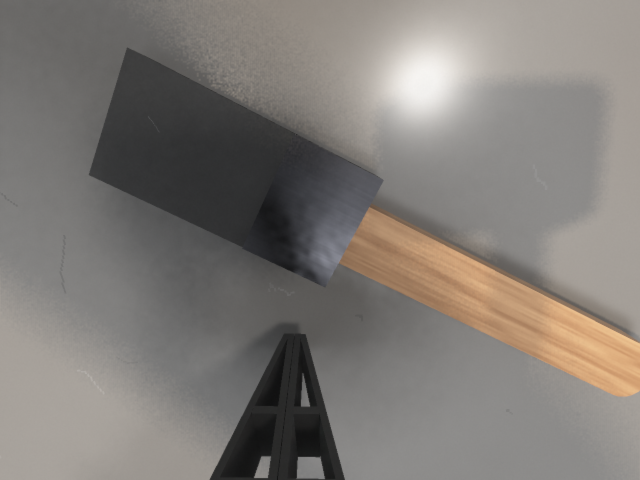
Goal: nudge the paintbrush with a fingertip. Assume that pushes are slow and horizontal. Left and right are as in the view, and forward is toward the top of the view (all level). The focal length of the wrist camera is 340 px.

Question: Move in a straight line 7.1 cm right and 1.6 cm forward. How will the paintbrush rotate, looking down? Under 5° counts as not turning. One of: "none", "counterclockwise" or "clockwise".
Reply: counterclockwise

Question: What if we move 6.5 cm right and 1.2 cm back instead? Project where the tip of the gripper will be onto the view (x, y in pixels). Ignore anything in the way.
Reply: (493, 385)

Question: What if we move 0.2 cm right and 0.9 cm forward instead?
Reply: (303, 327)

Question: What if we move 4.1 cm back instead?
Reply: (298, 450)

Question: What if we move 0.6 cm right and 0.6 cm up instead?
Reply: (313, 363)
